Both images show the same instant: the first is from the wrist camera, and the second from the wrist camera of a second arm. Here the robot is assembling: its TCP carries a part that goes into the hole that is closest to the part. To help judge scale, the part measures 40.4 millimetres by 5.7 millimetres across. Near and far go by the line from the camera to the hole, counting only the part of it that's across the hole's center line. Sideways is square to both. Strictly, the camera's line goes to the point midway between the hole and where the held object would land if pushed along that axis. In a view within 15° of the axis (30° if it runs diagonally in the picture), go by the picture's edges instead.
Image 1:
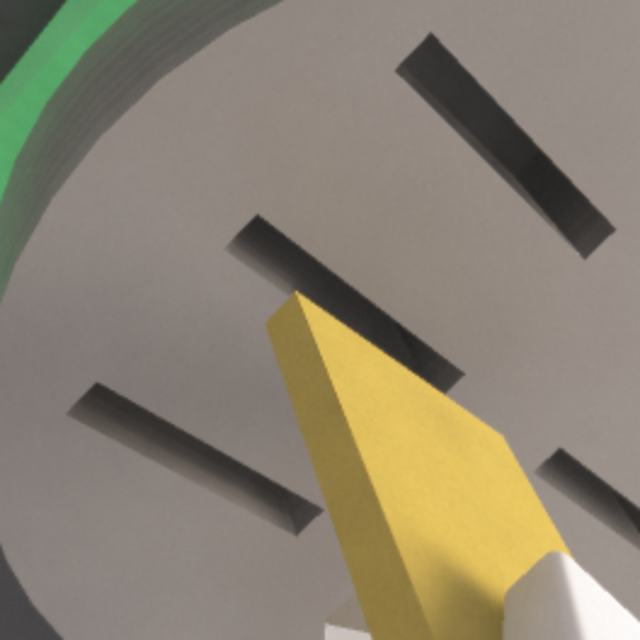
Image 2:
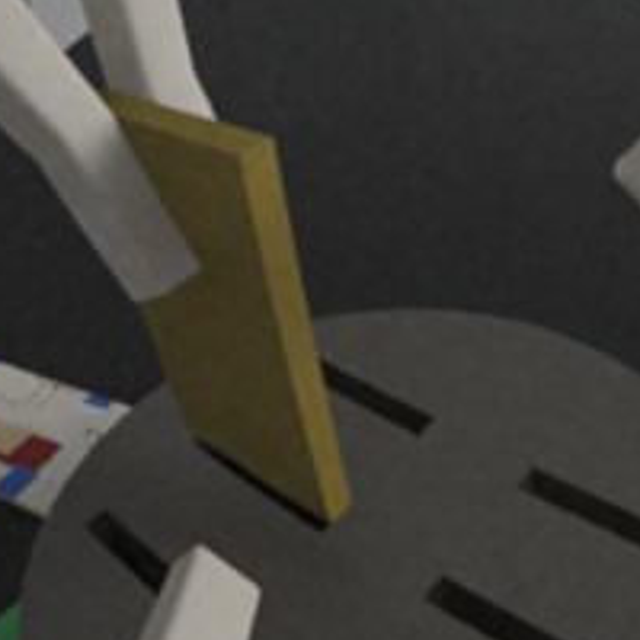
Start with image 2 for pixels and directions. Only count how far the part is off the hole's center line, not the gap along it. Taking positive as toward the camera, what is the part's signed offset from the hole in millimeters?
+5.9 mm
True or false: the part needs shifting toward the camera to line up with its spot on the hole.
False
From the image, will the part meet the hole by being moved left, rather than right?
Yes
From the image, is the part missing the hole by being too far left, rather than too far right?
No
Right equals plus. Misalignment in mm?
1.5 mm
